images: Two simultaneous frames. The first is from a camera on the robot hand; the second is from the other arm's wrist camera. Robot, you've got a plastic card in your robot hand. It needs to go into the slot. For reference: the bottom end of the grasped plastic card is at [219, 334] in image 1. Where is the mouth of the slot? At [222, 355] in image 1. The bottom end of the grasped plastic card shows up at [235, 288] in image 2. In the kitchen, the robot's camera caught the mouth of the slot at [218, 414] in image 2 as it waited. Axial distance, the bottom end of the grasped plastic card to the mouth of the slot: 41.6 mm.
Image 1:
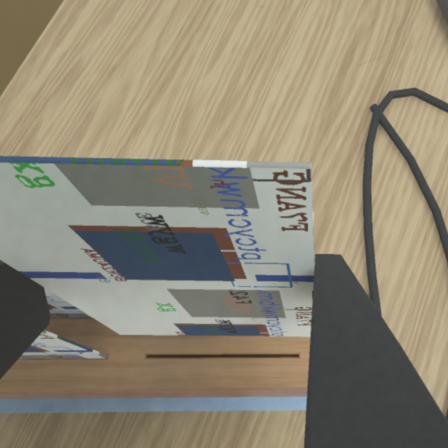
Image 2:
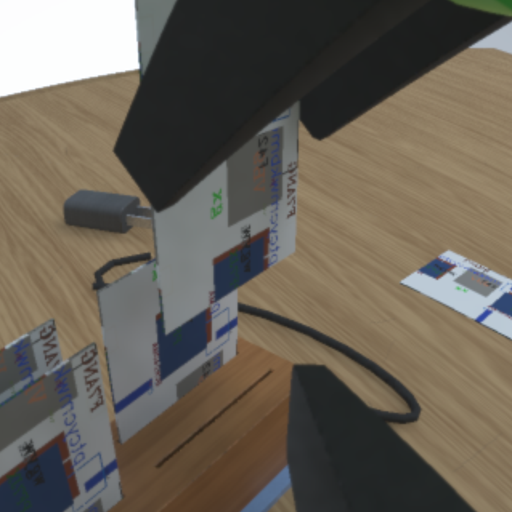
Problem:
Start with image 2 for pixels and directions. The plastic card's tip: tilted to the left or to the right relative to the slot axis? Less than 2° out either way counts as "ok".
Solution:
ok
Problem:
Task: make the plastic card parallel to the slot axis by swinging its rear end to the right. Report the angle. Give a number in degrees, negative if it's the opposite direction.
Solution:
1
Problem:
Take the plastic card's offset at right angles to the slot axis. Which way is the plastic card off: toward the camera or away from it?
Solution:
Away from the camera, 5 mm.
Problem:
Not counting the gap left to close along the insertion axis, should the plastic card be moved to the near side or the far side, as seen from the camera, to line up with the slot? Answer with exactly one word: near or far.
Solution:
near
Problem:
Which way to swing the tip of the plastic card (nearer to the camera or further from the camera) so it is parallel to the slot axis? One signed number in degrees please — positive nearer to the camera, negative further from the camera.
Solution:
-1
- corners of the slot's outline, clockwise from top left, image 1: [148, 354], [295, 353], [295, 357], [148, 357]
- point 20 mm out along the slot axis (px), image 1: [211, 345]
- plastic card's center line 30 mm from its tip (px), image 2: [233, 184]
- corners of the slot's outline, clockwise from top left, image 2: [157, 463], [267, 370], [270, 372], [160, 465]
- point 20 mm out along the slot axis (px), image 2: [217, 362]
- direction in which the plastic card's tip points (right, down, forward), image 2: [0.02, 0.75, 0.66]
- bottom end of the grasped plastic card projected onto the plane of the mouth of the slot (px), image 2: [234, 403]
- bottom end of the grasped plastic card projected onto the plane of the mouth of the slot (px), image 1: [241, 357]
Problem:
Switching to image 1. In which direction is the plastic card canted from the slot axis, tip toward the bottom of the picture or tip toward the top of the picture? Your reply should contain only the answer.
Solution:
down
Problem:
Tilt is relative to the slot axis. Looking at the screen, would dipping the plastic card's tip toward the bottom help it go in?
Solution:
No
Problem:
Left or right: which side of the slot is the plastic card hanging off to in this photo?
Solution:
right
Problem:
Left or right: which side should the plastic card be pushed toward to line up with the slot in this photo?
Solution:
left
